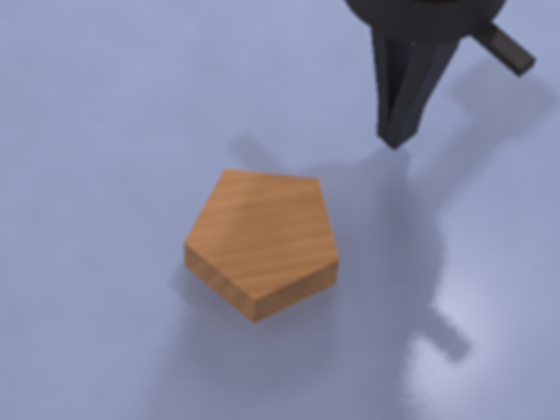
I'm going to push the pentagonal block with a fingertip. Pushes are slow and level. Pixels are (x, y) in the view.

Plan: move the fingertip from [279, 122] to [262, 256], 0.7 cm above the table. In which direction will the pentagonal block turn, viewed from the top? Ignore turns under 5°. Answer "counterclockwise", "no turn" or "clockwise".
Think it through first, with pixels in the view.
In the view, it goes mostly down.
The center of mass is at [263, 241].
The push's line passes through the center of mass.
Pushing down, through the center of mass, slides it with almost no turn.
Answer: no turn
